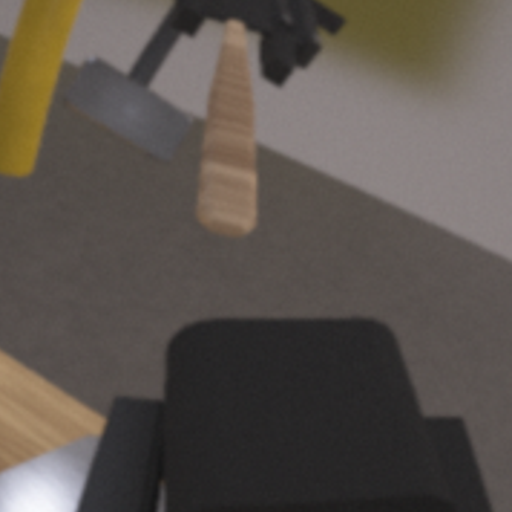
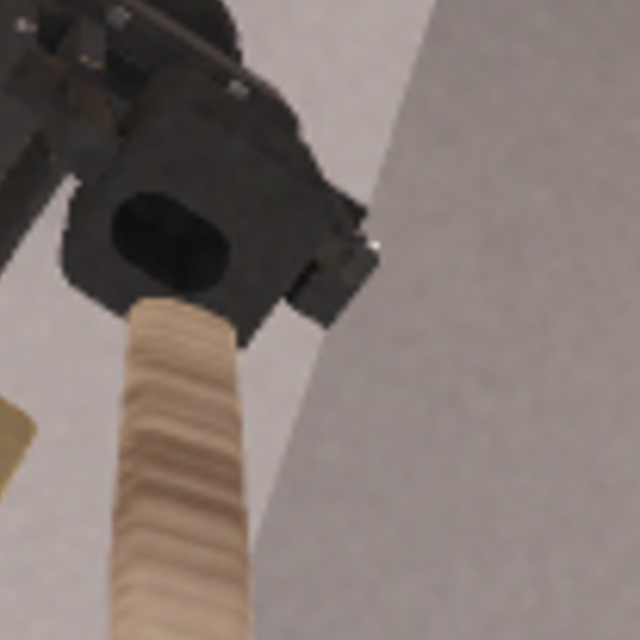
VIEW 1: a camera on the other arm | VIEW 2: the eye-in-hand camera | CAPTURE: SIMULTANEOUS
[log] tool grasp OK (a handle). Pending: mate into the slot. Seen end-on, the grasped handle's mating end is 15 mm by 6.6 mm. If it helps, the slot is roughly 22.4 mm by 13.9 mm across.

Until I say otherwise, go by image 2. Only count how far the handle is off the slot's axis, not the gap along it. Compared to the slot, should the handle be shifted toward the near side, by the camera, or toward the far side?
Toward the far side, 6.4 mm.

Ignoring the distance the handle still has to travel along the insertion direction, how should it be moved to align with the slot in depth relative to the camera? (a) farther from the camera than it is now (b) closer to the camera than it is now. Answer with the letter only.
a

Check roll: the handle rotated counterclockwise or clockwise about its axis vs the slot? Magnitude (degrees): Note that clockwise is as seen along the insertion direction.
14.0° counterclockwise

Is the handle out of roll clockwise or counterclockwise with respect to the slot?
Counterclockwise

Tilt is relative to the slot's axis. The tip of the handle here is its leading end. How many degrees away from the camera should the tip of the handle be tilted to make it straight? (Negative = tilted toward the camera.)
7.8°

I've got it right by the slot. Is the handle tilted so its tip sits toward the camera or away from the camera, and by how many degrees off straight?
Tip toward the camera, 7.8°

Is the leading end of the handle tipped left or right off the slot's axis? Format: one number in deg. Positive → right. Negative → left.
1.7

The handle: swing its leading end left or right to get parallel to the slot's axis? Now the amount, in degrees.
1.7° left

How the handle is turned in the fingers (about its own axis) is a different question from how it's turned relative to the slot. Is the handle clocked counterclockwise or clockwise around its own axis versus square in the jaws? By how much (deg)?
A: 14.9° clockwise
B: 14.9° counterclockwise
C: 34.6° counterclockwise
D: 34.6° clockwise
A
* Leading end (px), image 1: (226, 228)
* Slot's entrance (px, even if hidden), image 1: (259, 387)
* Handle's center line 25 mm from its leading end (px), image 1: (228, 169)
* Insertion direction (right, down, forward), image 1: [0.14, 0.58, -0.80]
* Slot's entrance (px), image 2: (170, 243)
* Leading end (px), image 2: (182, 316)
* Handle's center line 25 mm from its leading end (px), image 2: (182, 408)
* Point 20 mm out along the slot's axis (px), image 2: (171, 277)
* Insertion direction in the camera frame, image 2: [-0.03, -0.45, 0.89]
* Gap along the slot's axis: 59.3 mm
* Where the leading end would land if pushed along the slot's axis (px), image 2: (176, 207)
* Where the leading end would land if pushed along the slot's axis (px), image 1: (242, 410)
